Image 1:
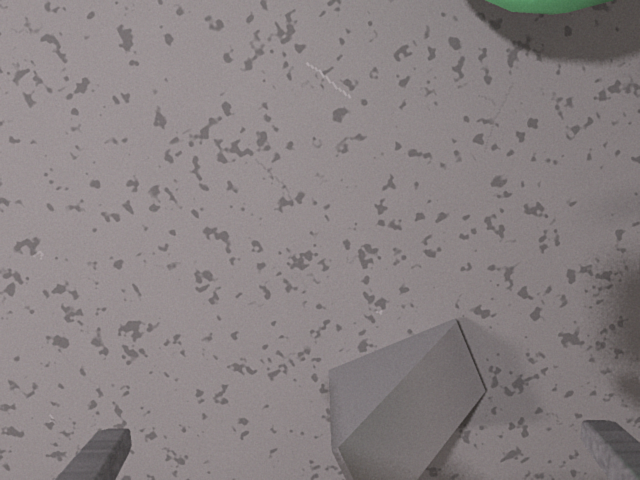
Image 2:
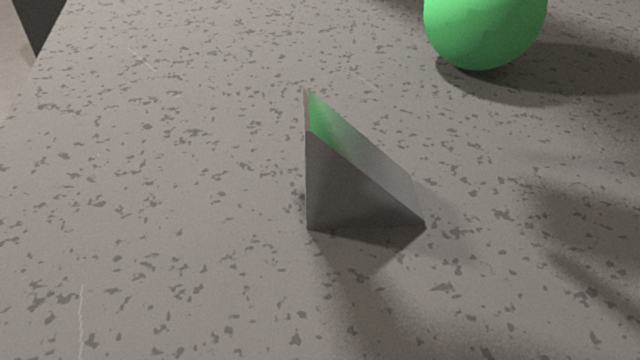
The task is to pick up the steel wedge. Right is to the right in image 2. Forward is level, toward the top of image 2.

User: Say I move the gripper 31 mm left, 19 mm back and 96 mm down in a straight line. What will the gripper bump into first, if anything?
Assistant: The steel wedge
